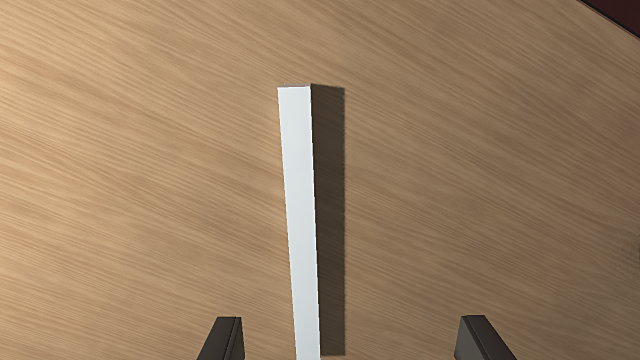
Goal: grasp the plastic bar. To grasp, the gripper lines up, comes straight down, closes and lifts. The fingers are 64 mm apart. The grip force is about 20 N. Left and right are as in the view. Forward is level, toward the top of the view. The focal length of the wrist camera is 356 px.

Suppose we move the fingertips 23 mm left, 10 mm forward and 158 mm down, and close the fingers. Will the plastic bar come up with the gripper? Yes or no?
Yes

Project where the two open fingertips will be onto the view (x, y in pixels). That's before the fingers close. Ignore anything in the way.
(252, 151) and (343, 150)

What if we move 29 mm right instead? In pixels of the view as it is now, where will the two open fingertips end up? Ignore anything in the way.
(338, 336) and (551, 334)

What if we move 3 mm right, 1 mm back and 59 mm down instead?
(274, 237) and (414, 236)
